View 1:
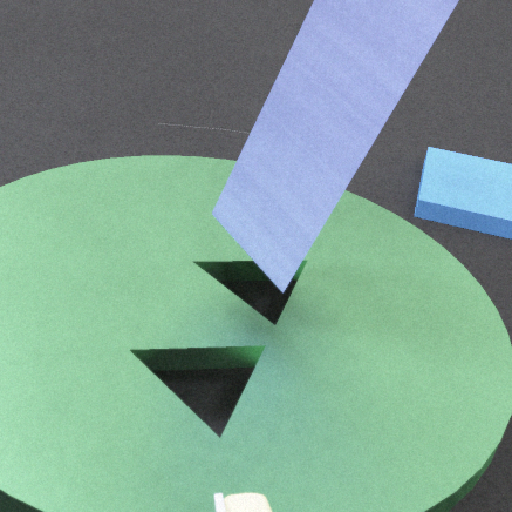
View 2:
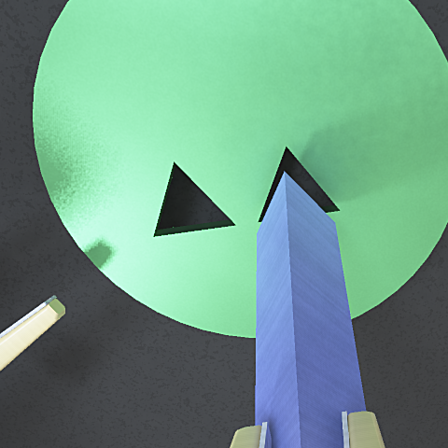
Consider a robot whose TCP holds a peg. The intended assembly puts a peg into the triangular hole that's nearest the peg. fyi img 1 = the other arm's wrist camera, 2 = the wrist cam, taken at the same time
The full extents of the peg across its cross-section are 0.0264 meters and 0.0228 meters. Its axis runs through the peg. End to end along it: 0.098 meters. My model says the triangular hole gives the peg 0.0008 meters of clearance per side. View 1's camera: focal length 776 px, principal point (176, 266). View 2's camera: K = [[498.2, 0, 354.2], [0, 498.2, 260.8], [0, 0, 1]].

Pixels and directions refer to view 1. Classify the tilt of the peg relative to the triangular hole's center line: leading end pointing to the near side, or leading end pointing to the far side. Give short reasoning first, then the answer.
If it were straight, the peg would be seen about 58° from end-on
It's seen about 57° from end-on
Its back end leans 58 - 57 = 1° to the near side, so its leading end points to the far side
So: far side
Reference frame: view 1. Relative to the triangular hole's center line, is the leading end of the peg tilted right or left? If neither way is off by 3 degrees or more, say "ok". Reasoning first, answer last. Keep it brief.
Leading end at (268, 249)
50 mm back along its center line: (377, 53)
If it were straight, that would be at (306, 30)
The difference has a component of 73.7 px right
At about 5.32 px/mm, that's 73.7 / 5.32 = 13.9 mm
Its back end leans asin(13.9 / 50) = 16° that way, so its leading end points left
So: left
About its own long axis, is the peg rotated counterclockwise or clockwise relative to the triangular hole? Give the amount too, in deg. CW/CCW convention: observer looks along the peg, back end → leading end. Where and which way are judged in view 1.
1 degree clockwise
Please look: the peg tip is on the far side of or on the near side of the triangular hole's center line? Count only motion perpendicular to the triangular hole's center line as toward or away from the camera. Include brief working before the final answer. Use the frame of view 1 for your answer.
View 1: leading end at (268, 249), triangular hole at (258, 280)
View 2: leading end at (292, 208), triangular hole at (295, 194)
Let g be the gap along the axis, d the offset away from view 1's camera, and s the offset to the right in view 1
s ≈ 1.0 mm
In view 1 it looks 7.5 mm out along the axis: 0.82 g + 0.57 d = 7.5
In view 2 it looks -0.6 mm across the axis (right is positive): 0.91 d + 0.41 s = -0.6
Solving: g = 9.9 mm, d = -1.1 mm
So: near side
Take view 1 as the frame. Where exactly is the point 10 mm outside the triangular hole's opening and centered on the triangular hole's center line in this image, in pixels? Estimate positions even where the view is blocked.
(264, 245)
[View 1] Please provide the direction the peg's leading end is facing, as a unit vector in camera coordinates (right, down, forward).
[-0.34, 0.72, 0.60]
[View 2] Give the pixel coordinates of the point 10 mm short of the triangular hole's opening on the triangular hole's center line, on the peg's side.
(294, 205)
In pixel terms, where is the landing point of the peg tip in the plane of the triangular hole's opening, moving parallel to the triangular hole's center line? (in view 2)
(293, 197)
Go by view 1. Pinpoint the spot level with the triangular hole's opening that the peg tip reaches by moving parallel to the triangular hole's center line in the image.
(262, 284)
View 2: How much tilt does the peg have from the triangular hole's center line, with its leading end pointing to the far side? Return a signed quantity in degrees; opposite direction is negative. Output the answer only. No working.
-16
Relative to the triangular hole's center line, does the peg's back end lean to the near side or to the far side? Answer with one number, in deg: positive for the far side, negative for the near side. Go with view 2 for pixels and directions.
16
